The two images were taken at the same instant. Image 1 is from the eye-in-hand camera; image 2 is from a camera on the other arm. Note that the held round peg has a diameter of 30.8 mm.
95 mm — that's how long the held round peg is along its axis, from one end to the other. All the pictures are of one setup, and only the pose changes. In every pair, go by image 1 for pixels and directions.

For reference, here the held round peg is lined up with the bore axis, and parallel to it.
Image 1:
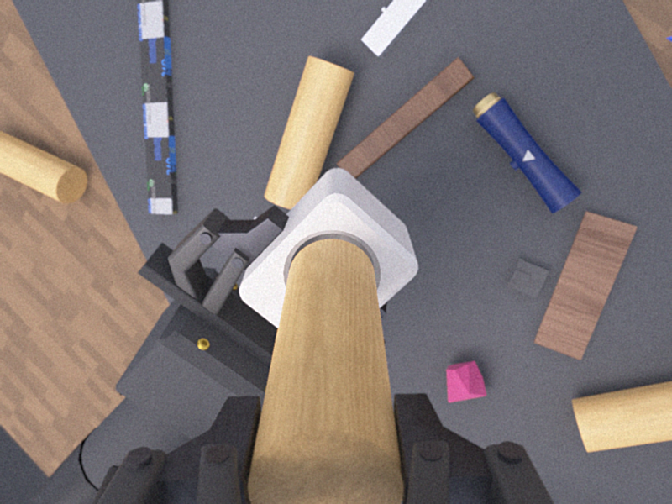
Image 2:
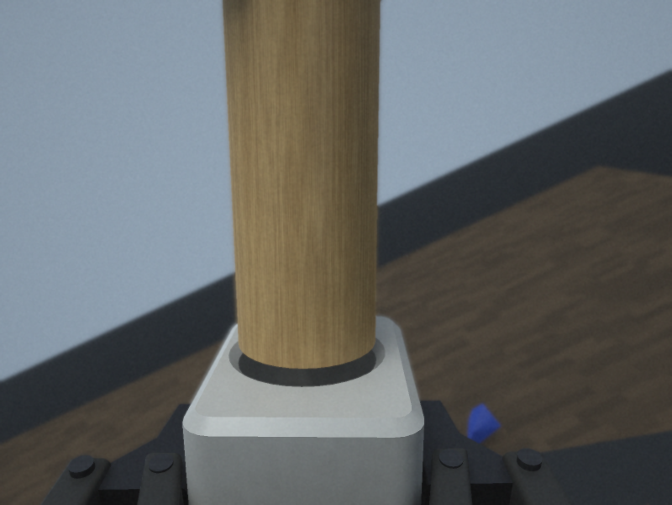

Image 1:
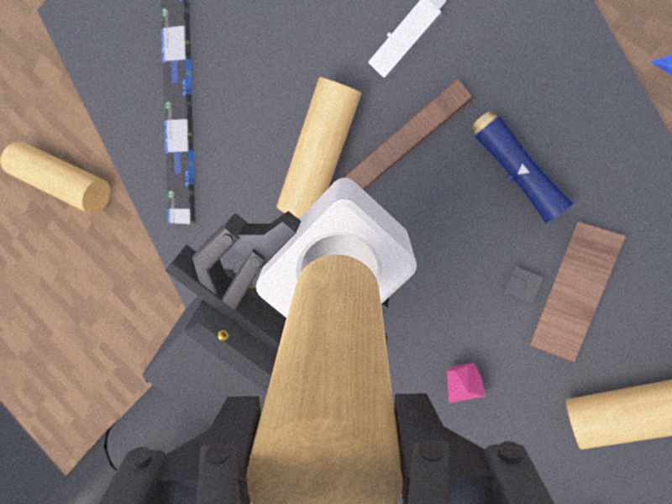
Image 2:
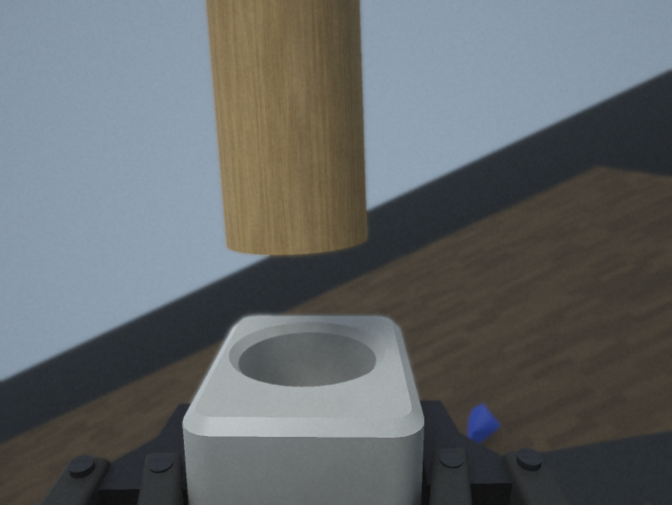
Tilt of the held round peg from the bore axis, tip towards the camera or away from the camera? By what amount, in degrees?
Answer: Away, 3°

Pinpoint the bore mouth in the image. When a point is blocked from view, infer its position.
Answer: [339, 272]

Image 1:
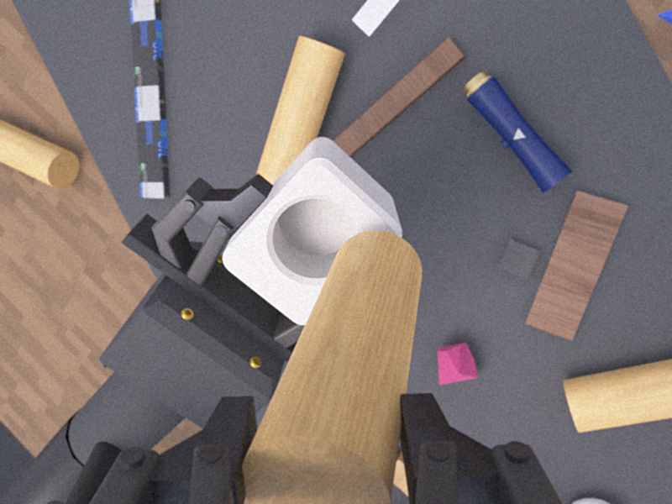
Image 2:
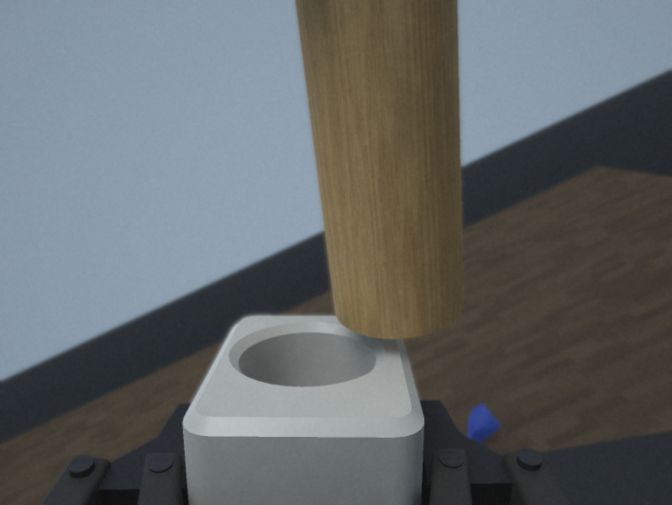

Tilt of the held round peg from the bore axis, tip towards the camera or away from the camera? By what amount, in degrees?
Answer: Towards, 3°

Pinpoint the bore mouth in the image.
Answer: [315, 242]
